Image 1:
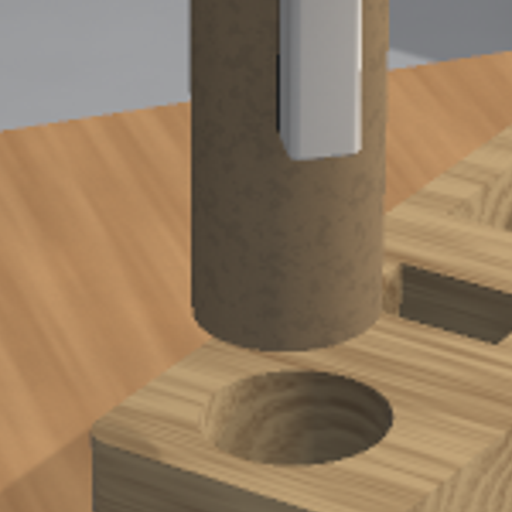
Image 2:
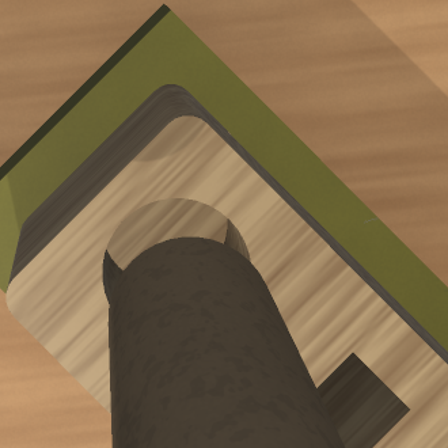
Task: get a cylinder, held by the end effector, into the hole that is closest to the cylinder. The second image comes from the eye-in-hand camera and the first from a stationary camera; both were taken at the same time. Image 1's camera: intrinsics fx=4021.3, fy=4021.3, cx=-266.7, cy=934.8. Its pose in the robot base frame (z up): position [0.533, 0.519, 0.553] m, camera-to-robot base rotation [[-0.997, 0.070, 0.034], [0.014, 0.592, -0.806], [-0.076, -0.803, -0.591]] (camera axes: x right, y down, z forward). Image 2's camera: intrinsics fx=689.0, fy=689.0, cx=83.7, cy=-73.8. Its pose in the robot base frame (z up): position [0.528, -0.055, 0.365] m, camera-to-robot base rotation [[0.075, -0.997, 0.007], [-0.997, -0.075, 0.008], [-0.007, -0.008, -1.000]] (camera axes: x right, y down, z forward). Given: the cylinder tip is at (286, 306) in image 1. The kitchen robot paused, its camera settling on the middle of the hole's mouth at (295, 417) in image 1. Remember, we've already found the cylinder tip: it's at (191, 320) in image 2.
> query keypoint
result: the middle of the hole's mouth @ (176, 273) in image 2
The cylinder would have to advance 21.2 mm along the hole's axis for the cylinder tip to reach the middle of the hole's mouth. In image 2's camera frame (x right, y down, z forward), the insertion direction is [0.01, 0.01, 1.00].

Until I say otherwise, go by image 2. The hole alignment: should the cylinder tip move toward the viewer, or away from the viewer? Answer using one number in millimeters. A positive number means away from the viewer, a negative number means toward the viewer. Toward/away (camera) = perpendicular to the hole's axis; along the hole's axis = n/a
1.6

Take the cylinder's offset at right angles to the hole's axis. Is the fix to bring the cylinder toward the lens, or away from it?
Away from the lens, 1.6 mm.

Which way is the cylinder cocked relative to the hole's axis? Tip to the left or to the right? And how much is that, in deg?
Right, 0.5°

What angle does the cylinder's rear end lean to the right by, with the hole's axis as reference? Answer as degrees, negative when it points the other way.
-0.5
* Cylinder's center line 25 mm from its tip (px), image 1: (287, 168)
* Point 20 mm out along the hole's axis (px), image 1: (296, 311)
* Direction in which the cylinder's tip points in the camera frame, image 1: [0.08, 0.80, 0.60]
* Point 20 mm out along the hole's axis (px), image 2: (190, 325)
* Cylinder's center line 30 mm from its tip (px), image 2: (219, 436)
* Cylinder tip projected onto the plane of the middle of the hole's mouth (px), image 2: (176, 265)
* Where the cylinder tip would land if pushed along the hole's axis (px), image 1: (285, 418)
